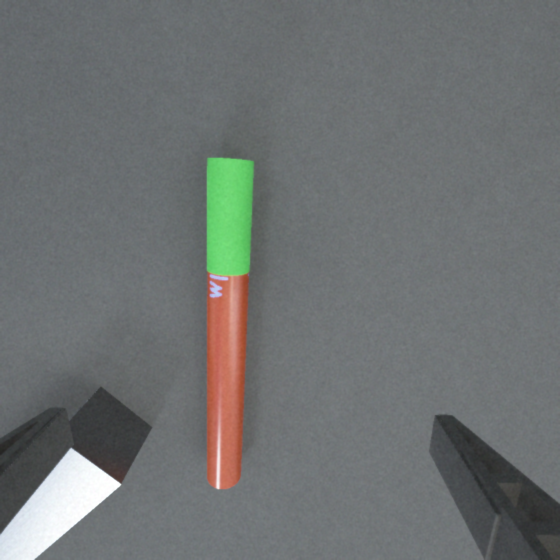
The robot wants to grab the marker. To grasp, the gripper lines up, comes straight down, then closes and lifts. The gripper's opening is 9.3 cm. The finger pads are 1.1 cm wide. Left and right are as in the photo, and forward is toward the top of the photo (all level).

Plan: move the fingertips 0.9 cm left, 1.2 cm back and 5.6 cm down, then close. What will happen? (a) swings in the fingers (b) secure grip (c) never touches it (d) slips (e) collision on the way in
b
